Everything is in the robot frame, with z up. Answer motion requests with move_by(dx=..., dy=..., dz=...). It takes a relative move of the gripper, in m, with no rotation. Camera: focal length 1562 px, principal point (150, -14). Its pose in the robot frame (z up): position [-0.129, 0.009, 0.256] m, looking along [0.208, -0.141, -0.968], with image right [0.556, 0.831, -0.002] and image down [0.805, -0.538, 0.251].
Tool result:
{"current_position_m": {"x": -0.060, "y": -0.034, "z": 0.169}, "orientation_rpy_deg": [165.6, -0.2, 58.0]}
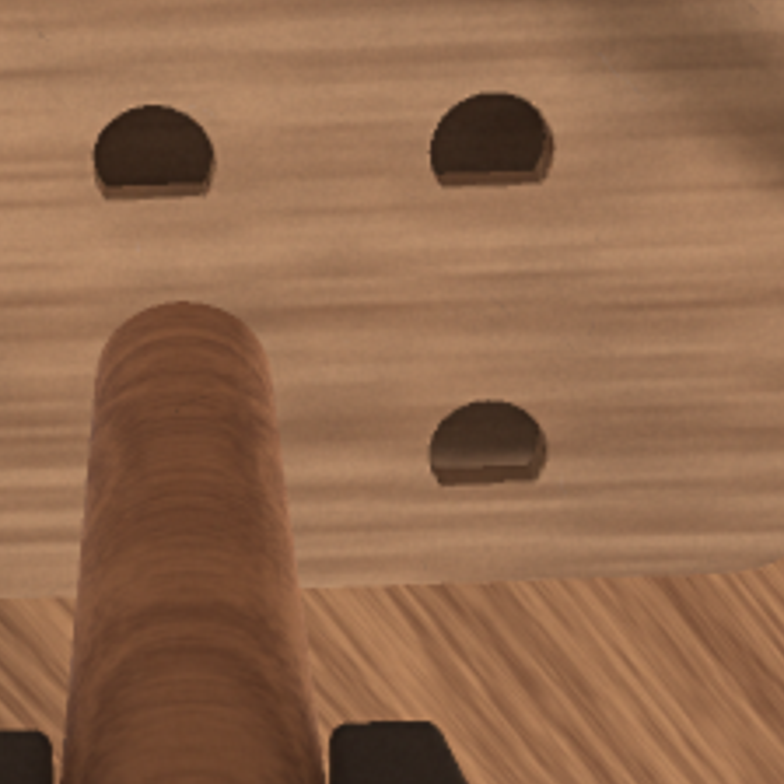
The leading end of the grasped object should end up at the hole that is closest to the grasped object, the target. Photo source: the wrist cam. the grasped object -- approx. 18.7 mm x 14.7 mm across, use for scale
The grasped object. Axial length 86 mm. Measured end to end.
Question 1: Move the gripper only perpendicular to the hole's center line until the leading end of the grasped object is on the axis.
move_by(dx=0.003, dy=-0.006, dz=0.000)
